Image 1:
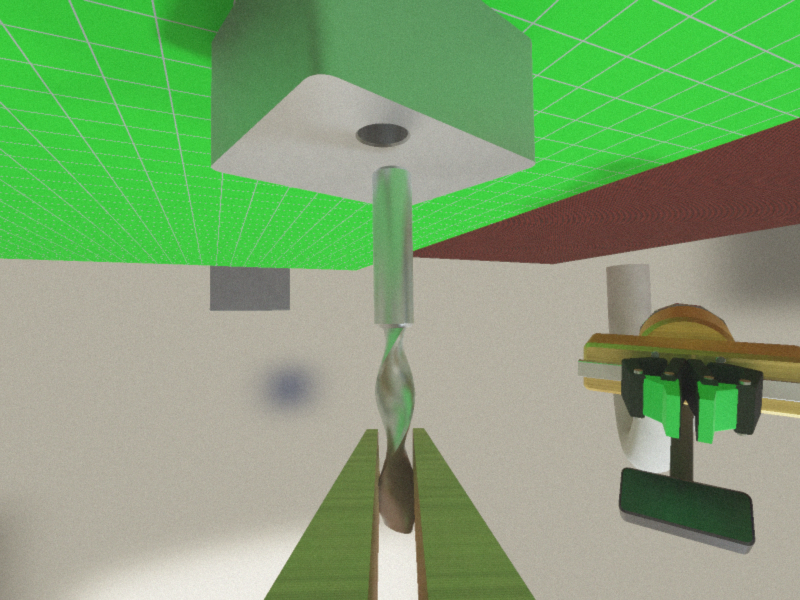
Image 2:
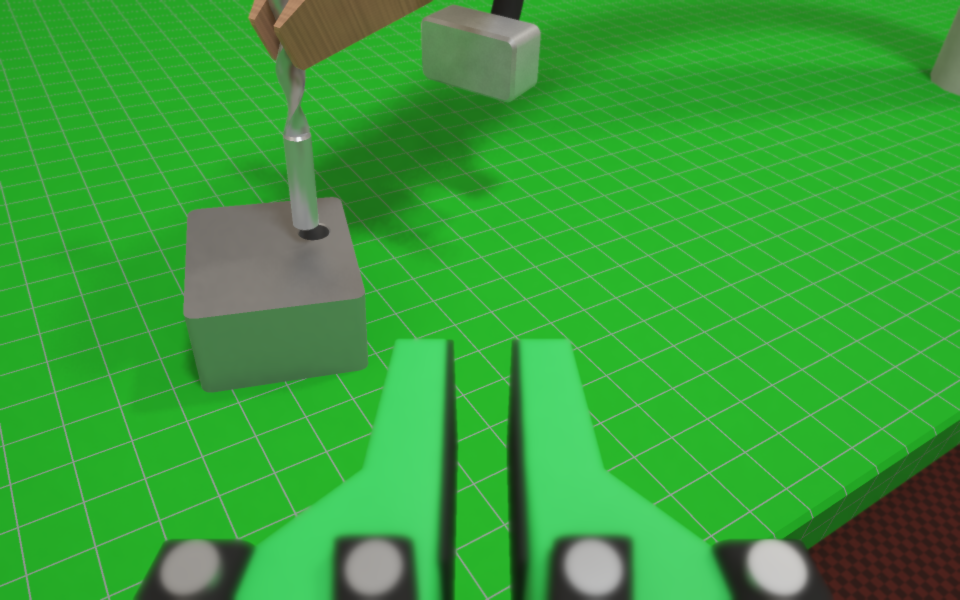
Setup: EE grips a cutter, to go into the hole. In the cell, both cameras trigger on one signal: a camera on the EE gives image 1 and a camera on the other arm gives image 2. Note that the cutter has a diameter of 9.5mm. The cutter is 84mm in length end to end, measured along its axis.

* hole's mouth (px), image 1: (382, 136)
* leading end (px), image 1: (391, 171)
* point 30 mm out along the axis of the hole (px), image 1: (384, 266)
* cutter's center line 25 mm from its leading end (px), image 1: (393, 274)
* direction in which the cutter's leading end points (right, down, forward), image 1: [-0.02, -1.00, 0.04]
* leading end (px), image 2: (306, 225)
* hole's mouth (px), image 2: (314, 231)
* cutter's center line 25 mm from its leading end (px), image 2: (300, 165)
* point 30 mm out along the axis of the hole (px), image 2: (307, 161)
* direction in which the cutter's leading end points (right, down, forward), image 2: [-0.06, 0.78, 0.62]
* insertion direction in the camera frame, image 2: [-0.06, 0.78, 0.62]
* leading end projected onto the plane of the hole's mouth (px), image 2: (307, 238)
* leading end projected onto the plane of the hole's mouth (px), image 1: (391, 145)
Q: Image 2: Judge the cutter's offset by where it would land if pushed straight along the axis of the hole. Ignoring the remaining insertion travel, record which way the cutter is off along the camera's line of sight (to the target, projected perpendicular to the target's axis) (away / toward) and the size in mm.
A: Toward, 5.0 mm
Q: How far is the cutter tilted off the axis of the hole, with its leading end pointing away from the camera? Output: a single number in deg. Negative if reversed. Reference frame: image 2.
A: 0
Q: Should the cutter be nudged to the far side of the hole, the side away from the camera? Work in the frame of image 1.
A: No
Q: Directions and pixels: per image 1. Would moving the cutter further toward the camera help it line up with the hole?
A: Yes
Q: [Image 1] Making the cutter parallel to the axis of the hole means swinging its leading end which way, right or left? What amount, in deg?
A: 0°
